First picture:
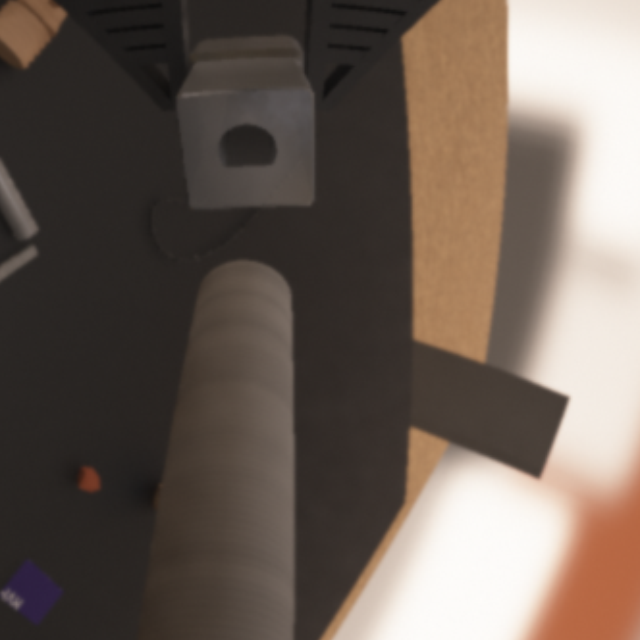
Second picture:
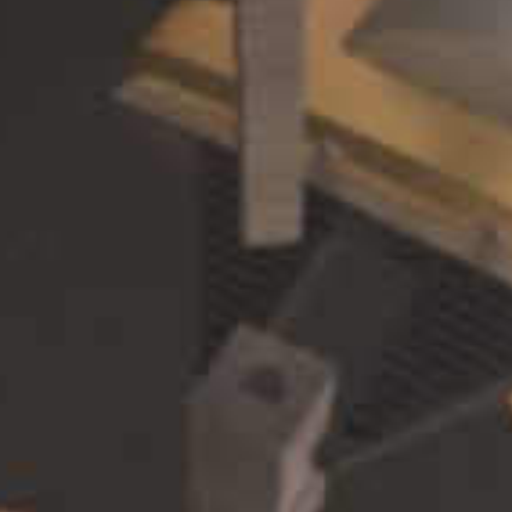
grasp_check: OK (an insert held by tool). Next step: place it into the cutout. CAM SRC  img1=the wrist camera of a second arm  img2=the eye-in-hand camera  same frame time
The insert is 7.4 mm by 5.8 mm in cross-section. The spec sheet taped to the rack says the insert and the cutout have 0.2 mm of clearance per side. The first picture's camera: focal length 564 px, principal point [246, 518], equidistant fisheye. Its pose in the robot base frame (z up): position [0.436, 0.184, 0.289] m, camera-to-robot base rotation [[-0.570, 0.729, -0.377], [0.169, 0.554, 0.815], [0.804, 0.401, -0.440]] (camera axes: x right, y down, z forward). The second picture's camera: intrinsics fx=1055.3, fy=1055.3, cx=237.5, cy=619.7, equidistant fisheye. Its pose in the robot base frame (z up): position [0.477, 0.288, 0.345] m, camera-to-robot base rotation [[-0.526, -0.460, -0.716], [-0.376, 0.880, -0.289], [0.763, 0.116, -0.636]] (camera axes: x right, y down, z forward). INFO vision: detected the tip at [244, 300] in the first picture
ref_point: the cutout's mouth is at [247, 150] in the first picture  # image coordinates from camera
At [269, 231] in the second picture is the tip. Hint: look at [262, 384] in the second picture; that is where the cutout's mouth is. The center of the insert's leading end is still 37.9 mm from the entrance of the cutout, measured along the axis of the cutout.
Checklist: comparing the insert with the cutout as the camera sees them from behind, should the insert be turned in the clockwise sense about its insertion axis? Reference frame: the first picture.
Yes
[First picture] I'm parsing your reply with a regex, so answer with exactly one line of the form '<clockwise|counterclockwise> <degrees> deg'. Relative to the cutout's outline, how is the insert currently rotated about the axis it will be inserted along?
counterclockwise 34 deg
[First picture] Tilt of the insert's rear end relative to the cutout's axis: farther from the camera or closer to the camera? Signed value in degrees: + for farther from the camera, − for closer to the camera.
0
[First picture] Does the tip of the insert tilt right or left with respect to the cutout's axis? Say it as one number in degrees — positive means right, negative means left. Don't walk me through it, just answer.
2
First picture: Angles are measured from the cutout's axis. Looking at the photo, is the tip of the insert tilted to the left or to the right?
To the right.
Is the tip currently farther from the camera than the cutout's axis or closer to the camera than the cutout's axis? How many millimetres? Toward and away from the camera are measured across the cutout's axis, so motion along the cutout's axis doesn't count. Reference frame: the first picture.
farther, 0.1 mm
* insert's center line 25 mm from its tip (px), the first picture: [220, 583]
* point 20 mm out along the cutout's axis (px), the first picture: [246, 208]
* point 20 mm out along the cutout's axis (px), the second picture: [265, 311]
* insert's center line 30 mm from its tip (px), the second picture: [269, 47]
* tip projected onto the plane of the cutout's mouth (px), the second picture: [262, 385]
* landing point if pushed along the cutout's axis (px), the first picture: [247, 151]
